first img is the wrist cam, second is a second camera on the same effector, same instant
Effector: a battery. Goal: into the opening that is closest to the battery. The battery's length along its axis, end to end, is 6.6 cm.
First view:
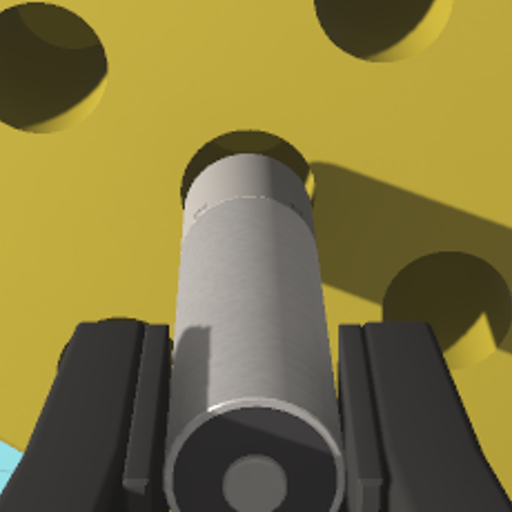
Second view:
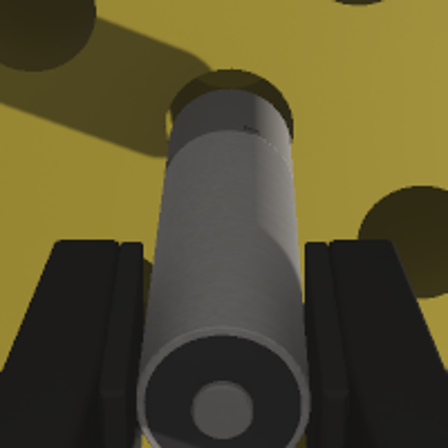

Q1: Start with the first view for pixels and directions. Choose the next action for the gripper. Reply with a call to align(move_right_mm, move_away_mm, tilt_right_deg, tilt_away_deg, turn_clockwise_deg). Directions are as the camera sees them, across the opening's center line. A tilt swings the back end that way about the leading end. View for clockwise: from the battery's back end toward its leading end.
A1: align(0.0, -0.3, -1, 0, 0)
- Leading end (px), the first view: [247, 212]
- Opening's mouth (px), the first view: [247, 193]
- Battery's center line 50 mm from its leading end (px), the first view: [252, 400]
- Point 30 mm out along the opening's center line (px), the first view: [248, 286]
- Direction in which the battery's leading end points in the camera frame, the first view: [-0.01, -0.25, 0.97]
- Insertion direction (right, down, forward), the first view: [-0.01, -0.25, 0.97]
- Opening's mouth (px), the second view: [229, 129]
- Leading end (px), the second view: [229, 144]
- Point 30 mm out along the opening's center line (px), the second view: [229, 220]
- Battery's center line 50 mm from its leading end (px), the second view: [224, 327]
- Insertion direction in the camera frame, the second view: [0.01, -0.25, 0.97]
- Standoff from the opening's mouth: 6.3 mm
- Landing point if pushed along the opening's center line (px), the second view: [229, 127]
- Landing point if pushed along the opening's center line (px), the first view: [247, 194]

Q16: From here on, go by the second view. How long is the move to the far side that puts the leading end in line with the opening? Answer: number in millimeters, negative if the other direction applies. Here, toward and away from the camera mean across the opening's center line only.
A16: 0.3
